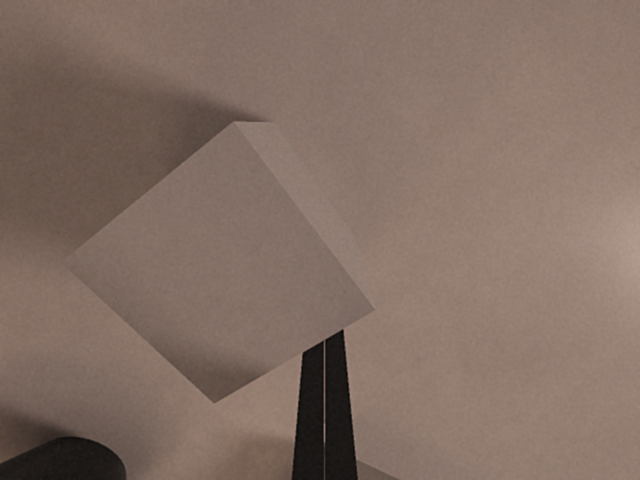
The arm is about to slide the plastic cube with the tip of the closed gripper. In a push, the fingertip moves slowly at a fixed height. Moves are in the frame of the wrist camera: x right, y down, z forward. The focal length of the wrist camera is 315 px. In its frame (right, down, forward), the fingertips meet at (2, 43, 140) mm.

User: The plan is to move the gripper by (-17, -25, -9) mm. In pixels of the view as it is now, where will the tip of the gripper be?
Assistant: (282, 283)

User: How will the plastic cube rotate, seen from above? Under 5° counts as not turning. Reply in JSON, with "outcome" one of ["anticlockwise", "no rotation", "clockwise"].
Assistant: {"outcome": "no rotation"}

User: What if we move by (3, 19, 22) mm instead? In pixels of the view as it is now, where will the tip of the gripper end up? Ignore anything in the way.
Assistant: (329, 360)
